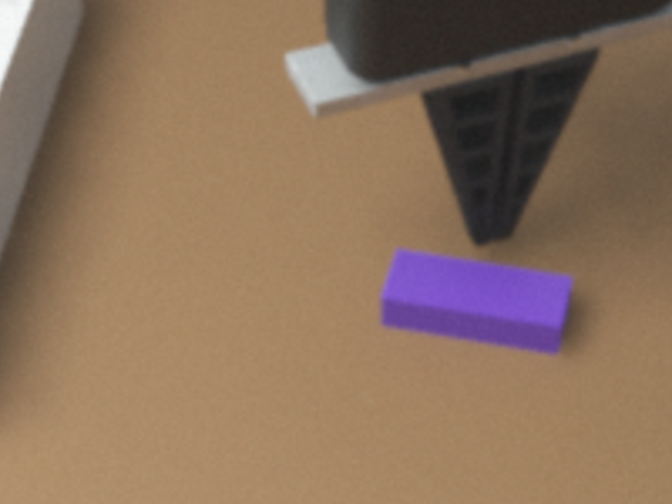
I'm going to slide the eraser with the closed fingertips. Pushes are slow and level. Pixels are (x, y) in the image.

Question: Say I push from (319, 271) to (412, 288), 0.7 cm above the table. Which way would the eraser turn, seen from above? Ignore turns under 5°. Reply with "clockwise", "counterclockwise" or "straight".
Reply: straight
